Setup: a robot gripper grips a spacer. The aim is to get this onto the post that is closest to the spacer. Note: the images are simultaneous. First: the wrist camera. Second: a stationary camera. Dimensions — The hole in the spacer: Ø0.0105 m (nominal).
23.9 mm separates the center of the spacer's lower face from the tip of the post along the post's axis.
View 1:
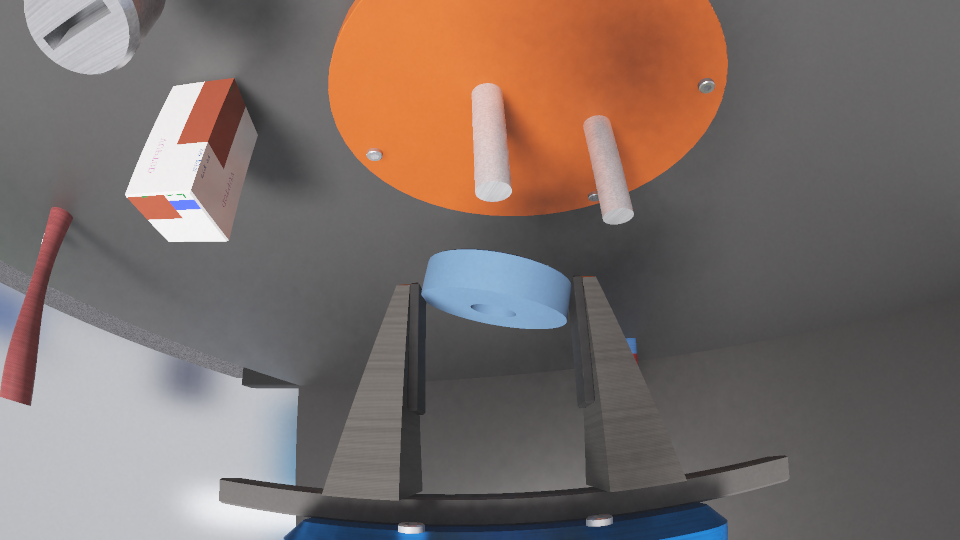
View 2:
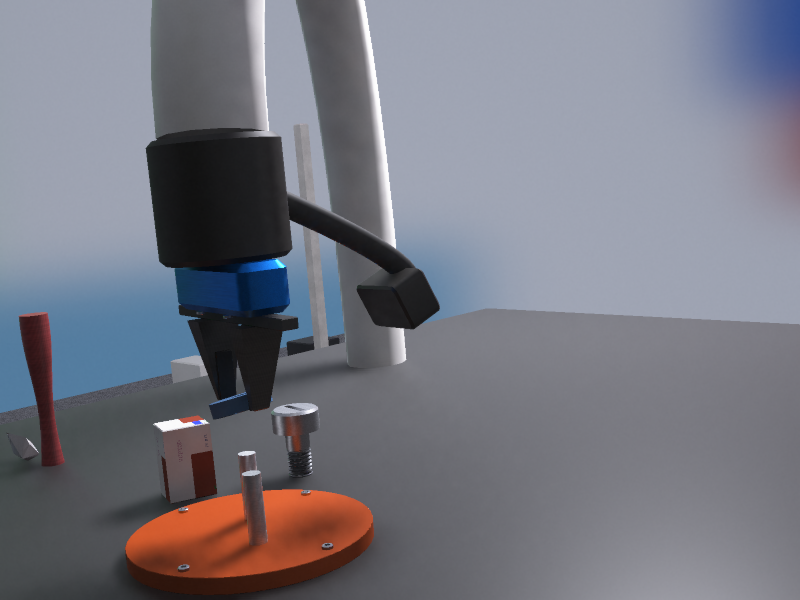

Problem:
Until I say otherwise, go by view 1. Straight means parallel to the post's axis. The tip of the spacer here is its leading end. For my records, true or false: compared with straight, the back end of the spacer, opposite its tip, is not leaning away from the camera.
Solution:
False

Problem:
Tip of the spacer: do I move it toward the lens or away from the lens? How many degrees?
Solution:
Away from the lens, 6°

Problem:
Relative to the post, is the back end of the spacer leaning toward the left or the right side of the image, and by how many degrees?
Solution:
Toward the left side, 13 degrees

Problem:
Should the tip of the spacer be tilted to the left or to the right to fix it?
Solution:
The tip should be tilted to the left.

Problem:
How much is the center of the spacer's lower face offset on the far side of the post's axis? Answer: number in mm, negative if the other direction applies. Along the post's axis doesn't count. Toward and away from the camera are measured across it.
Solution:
-1
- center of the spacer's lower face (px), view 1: x=499, y=276
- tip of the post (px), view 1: x=493, y=191
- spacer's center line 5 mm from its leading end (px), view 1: x=495, y=297
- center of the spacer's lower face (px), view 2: x=243, y=410
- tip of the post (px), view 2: x=246, y=453
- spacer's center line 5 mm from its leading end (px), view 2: x=240, y=401
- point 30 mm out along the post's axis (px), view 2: x=240, y=399
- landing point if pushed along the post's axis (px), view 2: x=247, y=453
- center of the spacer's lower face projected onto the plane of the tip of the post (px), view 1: x=494, y=190

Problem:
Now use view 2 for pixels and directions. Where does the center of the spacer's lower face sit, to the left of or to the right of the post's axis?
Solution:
right

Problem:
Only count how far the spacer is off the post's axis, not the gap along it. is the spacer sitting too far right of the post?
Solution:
yes

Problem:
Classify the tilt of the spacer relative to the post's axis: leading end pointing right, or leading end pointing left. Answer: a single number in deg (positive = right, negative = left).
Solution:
11

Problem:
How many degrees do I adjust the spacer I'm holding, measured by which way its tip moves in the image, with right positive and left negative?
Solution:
-11°
